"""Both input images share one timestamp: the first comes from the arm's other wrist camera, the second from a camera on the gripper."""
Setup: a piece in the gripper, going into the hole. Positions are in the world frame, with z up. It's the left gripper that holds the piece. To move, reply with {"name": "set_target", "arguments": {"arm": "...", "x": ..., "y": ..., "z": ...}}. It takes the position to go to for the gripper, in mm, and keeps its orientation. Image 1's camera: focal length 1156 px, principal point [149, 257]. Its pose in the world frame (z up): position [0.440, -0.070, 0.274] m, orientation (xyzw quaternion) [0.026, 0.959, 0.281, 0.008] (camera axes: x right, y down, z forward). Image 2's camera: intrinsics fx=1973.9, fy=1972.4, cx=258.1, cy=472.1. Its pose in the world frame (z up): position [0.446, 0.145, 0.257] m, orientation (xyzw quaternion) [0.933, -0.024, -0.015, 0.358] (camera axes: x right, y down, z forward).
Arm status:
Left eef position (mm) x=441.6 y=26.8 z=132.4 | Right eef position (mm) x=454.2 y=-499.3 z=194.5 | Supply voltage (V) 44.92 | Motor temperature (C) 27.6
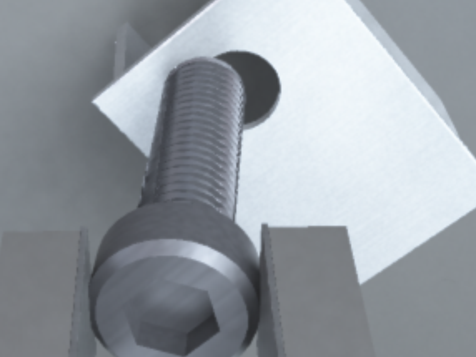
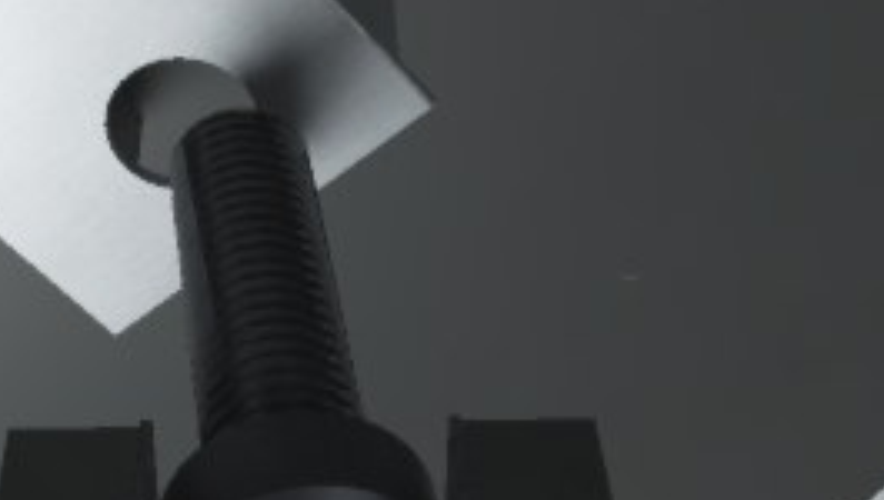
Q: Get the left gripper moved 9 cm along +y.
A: {"name": "set_target", "arguments": {"arm": "left", "x": 441.6, "y": 116.8, "z": 132.4}}
